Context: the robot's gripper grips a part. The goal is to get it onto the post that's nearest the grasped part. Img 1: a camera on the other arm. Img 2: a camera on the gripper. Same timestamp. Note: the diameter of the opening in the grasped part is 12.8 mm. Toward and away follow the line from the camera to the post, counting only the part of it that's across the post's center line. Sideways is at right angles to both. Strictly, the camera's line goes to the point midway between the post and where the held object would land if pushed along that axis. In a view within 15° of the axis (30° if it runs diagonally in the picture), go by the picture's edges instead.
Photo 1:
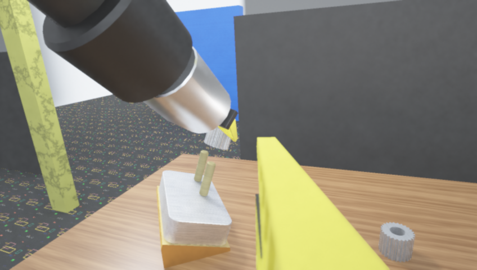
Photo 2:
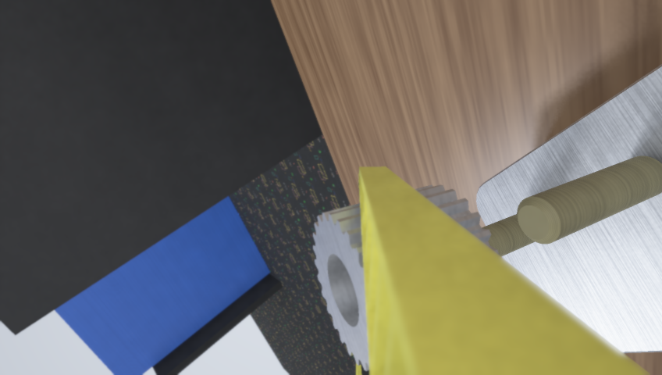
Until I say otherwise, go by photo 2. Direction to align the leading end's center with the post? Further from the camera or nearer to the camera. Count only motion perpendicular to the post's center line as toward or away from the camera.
Nearer
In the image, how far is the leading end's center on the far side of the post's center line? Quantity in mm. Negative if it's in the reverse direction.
3.2
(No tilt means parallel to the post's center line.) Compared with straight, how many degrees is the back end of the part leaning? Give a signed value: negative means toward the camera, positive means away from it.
+2°
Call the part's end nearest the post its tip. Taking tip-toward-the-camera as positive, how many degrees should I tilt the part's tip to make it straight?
-2 degrees
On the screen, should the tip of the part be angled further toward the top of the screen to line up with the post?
Yes
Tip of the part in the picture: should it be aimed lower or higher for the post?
higher
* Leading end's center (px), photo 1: (216, 145)
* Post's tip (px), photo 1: (211, 162)
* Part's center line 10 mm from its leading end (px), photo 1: (218, 136)
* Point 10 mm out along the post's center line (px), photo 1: (214, 154)
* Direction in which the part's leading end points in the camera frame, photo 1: [-0.31, 0.94, 0.15]
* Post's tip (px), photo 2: (532, 222)
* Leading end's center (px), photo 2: (448, 254)
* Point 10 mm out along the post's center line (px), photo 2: (496, 237)
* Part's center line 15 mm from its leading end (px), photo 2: (380, 276)
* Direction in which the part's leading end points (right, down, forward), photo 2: [0.92, -0.22, 0.34]
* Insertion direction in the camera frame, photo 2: [0.89, -0.26, 0.38]
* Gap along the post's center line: 19.5 mm
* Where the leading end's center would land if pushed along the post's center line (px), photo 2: (520, 224)
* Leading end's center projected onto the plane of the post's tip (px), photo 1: (211, 161)
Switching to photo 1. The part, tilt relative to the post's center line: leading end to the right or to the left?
Left
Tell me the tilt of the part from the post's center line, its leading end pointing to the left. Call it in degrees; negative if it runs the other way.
3
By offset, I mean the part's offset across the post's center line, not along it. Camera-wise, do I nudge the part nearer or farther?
nearer
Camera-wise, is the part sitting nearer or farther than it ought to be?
farther
